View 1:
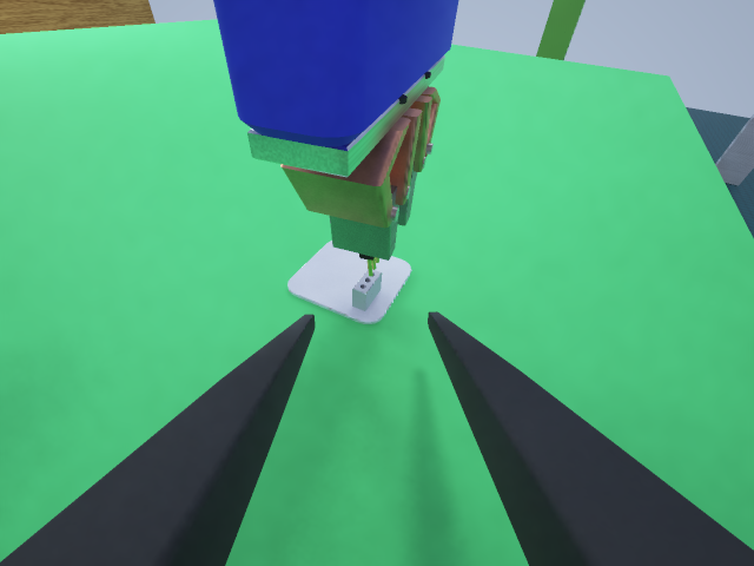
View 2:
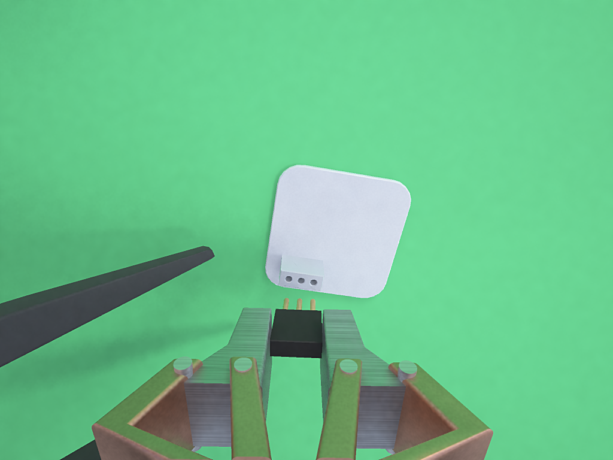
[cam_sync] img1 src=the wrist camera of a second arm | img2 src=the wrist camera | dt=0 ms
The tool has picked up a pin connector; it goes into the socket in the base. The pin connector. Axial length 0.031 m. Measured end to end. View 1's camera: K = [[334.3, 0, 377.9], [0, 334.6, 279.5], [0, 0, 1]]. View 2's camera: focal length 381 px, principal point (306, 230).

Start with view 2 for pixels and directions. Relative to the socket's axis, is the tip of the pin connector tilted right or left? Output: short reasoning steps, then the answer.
Tip at (299, 300)
30 mm back along its center line: (295, 348)
If it were straight, that would be at (298, 357)
The difference has a component of 3.0 px left
At about 3.19 px/mm, that's 3.0 / 3.19 = 0.9 mm
Its tail end leans asin(0.9 / 30) = 2° that way, so its tip points right
Answer: Right
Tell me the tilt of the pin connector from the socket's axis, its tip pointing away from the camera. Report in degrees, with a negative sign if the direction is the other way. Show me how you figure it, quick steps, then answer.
If it were straight, the pin connector would be seen about 36° from end-on
It's seen about 29° from end-on
Its tail end leans 36 - 29 = 7° toward the camera, so its tip points away from the camera
Answer: 7
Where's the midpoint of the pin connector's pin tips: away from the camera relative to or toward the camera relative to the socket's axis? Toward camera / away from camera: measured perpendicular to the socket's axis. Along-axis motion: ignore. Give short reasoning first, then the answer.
View 2: tip at (299, 300), socket at (301, 281)
View 1: tip at (374, 268), socket at (367, 280)
Let g be the gap along the axis, d the offset away from view 2's camera, and s the offset to the right in view 2
s ≈ -0.5 mm
In view 2 it looks 7.5 mm out along the axis: 0.55 g + 0.84 d = 7.5
In view 1 it looks 5.7 mm out along the axis: 0.74 g - 0.19 d + 0.65 s = 5.7
Solving: g = 8.9 mm, d = 3.1 mm
Answer: Away
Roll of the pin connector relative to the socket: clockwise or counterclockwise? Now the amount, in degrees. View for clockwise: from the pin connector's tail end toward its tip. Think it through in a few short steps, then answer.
Across its tip, its midline runs from (284, 300) to (315, 301)
Matched to the socket, that would run from (284, 298) to (314, 303)
So it's rolled about 8° counterclockwise
Answer: Counterclockwise, 8°
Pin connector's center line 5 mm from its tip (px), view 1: (373, 260)
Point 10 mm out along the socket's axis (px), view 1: (368, 264)
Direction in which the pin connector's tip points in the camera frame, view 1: [0.07, 0.74, 0.67]
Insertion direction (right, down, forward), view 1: [-0.06, 0.73, 0.68]
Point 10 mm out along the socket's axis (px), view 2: (301, 295)
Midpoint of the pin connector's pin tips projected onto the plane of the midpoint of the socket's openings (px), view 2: (299, 287)
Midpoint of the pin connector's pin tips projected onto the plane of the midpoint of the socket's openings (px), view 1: (373, 282)
